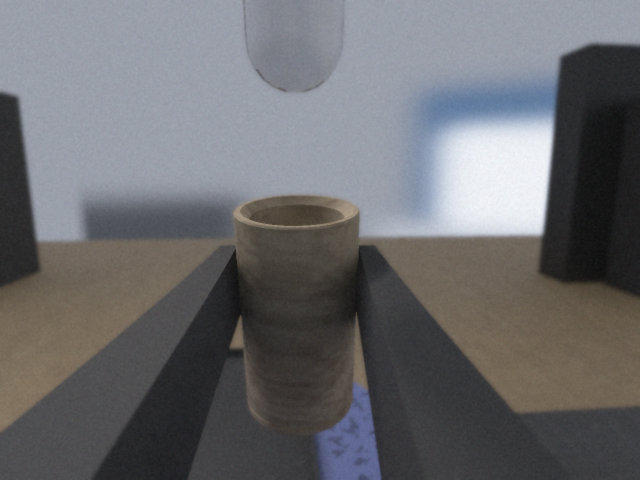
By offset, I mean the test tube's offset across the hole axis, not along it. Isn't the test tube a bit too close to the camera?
No

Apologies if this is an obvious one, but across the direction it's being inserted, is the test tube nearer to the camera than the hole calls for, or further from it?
further
